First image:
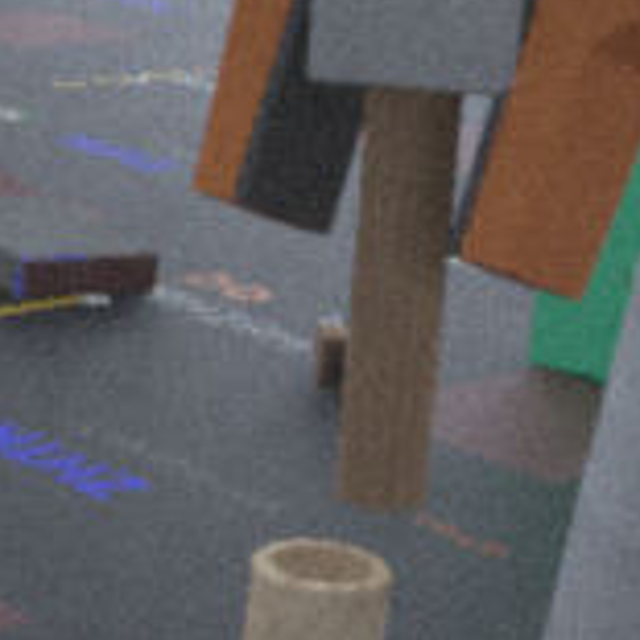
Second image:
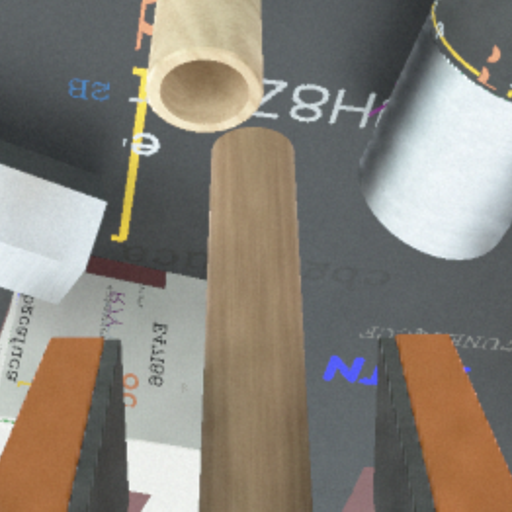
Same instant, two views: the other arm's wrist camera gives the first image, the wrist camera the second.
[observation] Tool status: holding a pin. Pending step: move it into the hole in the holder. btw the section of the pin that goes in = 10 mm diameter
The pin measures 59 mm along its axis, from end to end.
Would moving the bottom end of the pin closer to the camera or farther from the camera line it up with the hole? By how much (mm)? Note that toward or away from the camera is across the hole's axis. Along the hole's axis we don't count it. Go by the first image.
farther, 3 mm
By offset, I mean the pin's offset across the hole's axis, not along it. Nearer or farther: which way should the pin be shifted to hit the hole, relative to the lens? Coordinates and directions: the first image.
Farther
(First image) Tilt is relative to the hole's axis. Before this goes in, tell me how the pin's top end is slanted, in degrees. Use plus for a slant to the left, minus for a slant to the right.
+2°
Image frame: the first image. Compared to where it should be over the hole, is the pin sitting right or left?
right
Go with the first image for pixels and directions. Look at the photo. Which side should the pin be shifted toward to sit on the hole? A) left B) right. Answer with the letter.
A
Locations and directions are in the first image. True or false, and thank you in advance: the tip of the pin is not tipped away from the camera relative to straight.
False
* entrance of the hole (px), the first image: [322, 564]
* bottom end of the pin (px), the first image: [381, 493]
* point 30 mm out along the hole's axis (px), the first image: [353, 309]
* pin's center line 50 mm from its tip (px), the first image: [419, 49]
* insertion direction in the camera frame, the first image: [-0.08, 0.95, 0.30]
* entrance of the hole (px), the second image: [204, 93]
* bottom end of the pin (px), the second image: [252, 153]
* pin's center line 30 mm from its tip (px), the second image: [254, 412]
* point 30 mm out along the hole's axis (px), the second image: [194, 300]
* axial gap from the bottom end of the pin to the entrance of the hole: 10 mm
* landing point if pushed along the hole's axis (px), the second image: [252, 92]
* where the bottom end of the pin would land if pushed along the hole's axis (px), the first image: [369, 580]
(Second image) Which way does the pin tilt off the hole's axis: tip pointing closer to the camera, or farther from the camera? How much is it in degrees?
closer, 4 degrees
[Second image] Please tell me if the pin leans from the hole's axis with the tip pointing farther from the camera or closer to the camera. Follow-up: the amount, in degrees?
closer, 4 degrees
